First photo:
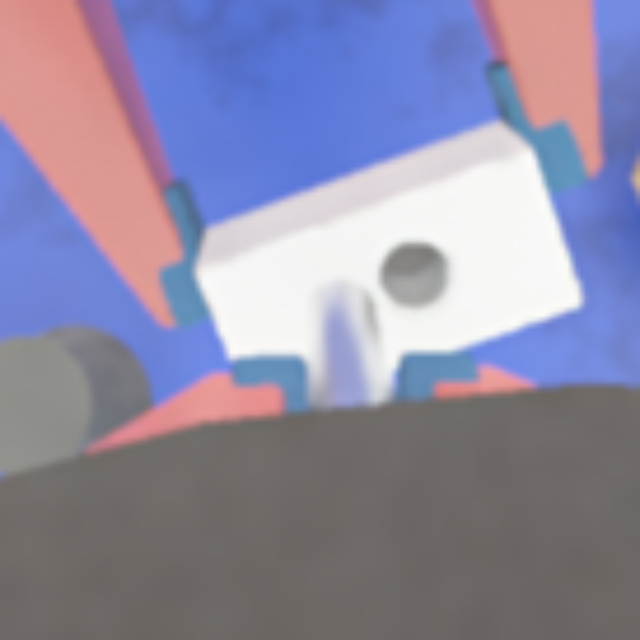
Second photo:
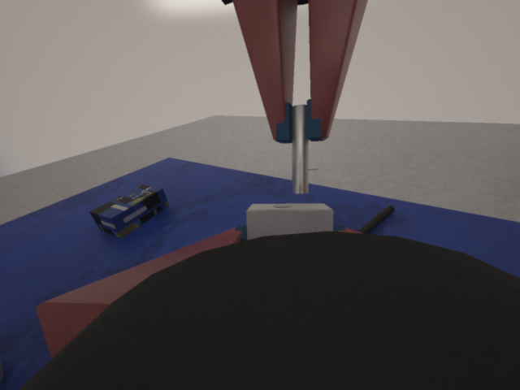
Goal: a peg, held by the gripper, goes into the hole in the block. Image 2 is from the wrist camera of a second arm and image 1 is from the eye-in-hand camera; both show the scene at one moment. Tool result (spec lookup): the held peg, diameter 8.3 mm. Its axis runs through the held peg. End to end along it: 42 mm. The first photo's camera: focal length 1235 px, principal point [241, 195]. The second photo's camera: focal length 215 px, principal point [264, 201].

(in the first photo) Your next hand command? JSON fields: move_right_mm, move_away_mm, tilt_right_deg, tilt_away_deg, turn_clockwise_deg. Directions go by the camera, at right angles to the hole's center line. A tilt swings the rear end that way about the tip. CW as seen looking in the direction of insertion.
{"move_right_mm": 9.4, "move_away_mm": 0.1, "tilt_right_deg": 0, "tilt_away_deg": 0, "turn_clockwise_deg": 0}
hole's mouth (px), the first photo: [415, 277]
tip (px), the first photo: [340, 313]
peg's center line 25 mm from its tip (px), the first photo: [352, 397]
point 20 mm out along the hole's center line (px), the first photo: [435, 333]
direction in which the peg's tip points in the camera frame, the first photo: [0.04, -0.22, 0.97]
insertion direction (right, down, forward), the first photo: [0.04, -0.22, 0.97]
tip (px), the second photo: [300, 192]
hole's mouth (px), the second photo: [282, 206]
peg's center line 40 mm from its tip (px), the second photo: [300, 111]
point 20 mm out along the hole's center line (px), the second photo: [281, 168]
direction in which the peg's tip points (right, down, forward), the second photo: [0.02, 0.99, 0.13]
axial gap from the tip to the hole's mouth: 0.0072 m
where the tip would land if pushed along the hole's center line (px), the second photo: [300, 206]
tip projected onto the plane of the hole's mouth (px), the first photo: [338, 294]
